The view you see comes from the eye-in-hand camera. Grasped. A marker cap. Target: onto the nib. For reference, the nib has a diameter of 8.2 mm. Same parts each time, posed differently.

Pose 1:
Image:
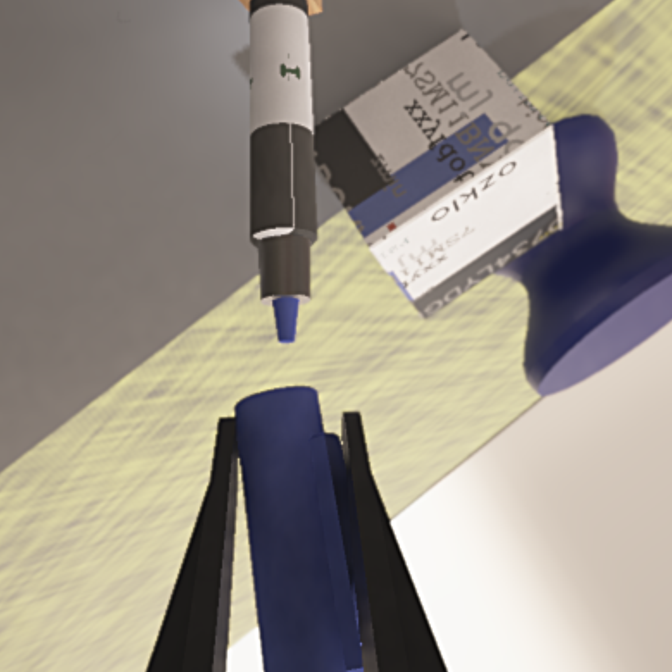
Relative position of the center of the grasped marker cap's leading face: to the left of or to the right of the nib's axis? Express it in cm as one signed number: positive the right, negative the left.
-0.17
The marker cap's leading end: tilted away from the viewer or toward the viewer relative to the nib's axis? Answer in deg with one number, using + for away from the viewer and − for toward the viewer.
5
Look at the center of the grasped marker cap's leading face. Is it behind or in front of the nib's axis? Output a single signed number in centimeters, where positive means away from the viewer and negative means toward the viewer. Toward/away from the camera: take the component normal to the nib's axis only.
-0.01
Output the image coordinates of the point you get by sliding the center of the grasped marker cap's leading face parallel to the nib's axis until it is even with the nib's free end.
(274, 342)

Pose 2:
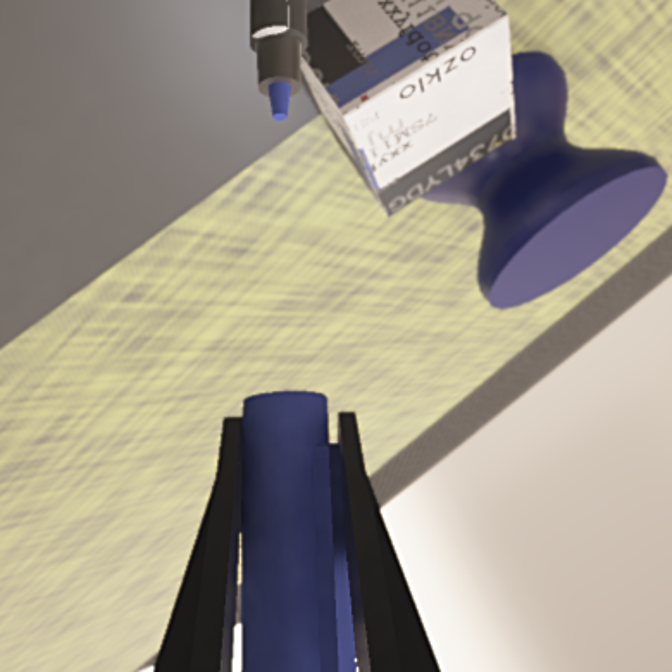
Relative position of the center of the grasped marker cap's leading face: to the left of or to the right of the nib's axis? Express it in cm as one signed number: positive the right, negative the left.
0.00
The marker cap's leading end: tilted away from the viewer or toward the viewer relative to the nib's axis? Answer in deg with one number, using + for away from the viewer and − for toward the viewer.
0
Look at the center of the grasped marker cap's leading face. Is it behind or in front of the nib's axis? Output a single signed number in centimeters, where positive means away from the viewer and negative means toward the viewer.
0.00
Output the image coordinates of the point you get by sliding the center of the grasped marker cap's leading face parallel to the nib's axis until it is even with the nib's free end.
(280, 117)

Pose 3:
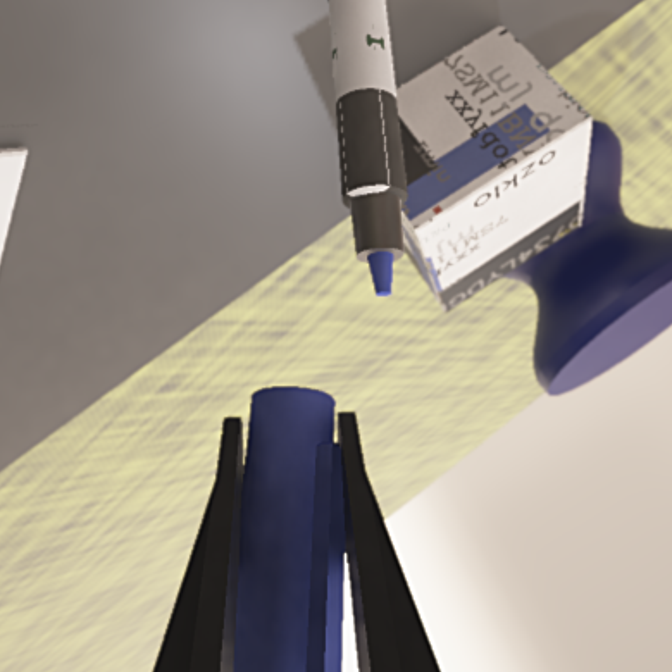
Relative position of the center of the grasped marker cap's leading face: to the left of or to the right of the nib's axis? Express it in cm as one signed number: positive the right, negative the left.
-1.38
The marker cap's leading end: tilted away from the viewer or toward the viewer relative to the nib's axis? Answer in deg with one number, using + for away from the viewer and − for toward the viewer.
5
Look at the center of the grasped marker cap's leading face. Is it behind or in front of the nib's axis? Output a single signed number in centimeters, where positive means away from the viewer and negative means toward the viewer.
0.00
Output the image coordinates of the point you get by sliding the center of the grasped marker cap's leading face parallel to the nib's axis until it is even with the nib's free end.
(291, 299)
